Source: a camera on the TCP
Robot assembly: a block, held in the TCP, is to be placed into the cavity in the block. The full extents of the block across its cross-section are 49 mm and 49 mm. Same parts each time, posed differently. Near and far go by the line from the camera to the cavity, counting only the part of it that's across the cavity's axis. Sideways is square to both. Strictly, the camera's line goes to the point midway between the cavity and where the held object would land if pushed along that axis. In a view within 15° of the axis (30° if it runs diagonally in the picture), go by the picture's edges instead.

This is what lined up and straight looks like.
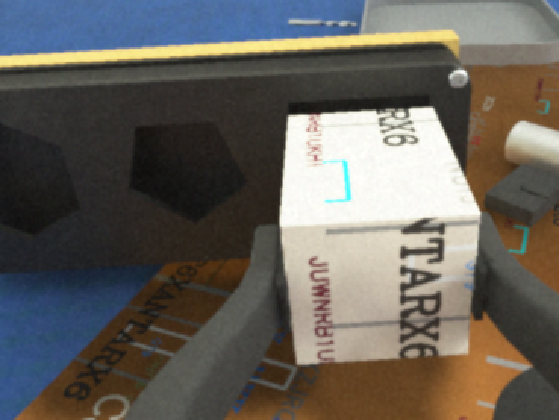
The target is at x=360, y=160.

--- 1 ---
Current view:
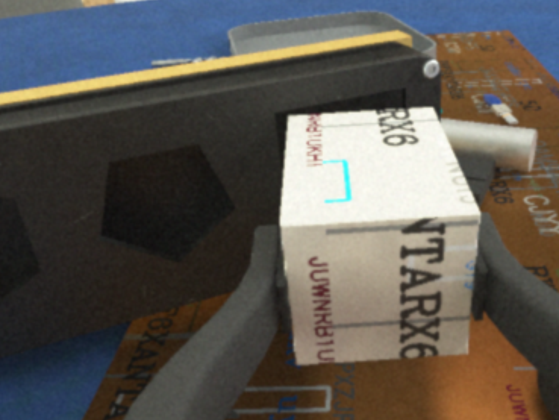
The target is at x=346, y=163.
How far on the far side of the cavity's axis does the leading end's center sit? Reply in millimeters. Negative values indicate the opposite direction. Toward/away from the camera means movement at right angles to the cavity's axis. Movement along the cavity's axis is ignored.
1.8

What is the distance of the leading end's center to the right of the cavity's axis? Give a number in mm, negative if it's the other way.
1.6

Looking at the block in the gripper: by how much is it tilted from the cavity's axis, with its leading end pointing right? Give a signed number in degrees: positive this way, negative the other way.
18
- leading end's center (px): x=362, y=173
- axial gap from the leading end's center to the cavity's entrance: 9.5 mm

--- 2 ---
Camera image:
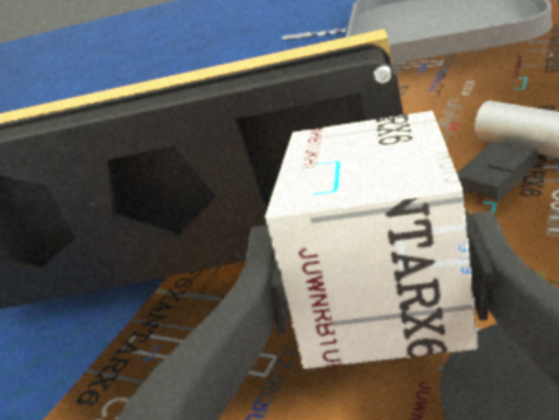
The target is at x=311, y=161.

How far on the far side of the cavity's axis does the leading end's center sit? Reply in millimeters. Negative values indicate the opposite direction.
-3.3

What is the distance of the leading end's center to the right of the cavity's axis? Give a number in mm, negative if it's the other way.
22.6

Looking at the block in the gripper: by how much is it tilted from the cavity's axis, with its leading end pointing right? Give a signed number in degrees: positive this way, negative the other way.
4
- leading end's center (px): x=372, y=185
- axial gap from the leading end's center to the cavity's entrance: 28.2 mm

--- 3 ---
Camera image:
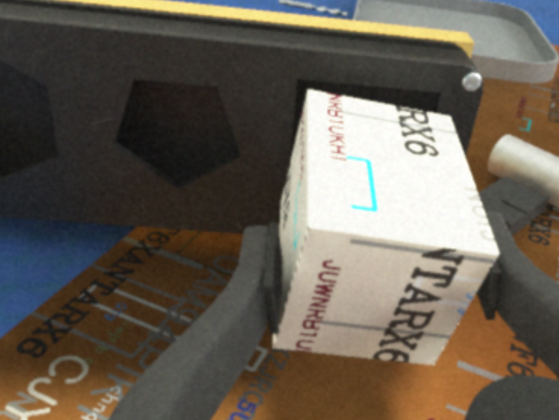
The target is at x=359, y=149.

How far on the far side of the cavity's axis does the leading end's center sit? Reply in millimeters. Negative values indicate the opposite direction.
0.0

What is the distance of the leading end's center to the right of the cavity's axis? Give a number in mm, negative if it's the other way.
0.0
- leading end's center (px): x=361, y=160
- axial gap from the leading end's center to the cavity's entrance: 8.5 mm

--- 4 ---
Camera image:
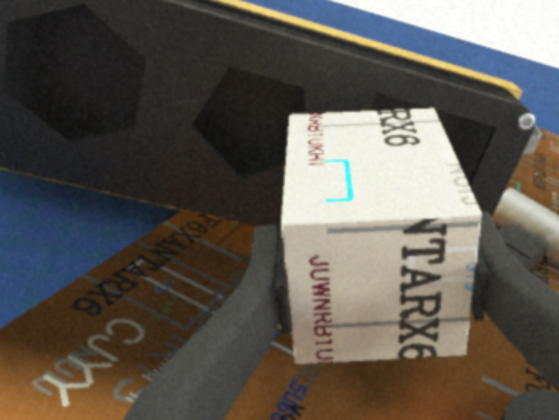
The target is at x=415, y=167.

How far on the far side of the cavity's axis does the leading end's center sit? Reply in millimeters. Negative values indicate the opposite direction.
-15.1

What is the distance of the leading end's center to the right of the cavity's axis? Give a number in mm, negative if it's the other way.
-19.7

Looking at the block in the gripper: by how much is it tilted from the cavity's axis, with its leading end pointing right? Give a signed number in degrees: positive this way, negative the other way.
3
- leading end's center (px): x=362, y=173
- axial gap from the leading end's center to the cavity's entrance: 20.3 mm

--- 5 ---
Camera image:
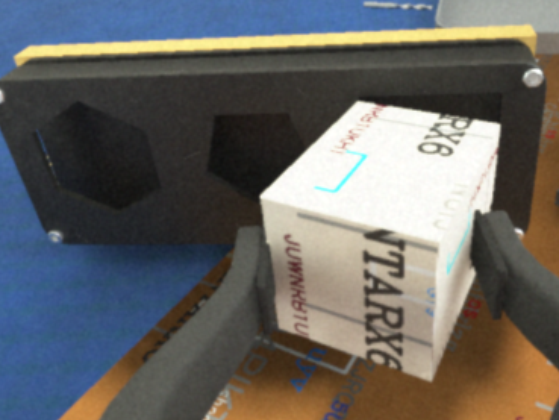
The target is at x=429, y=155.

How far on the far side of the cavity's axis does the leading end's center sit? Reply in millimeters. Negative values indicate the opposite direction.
-1.8

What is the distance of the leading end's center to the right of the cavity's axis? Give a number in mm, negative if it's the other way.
-2.6

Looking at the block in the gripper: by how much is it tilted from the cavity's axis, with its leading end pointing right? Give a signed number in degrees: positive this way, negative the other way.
21
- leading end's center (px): x=423, y=174
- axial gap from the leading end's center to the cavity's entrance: 16.0 mm

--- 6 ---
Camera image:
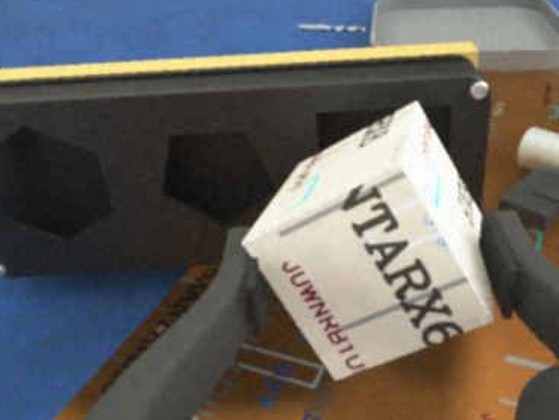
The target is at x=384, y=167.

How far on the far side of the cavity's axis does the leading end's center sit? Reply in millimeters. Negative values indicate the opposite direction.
-0.5

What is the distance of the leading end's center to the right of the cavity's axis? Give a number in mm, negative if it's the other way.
0.3

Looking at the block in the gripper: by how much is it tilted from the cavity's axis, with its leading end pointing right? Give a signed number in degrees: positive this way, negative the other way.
10
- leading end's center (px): x=390, y=190
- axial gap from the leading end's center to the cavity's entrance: 17.4 mm

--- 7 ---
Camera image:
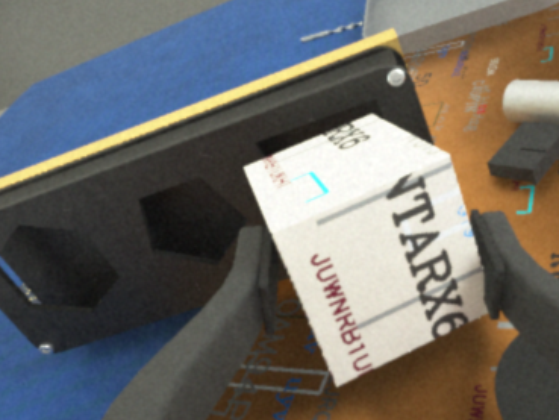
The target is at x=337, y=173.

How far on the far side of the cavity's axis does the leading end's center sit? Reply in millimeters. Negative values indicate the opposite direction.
-3.2

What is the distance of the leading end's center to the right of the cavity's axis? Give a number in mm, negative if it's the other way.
-3.0

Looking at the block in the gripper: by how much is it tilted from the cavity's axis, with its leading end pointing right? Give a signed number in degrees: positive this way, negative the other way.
-13
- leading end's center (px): x=331, y=200
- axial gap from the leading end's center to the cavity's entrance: 24.9 mm
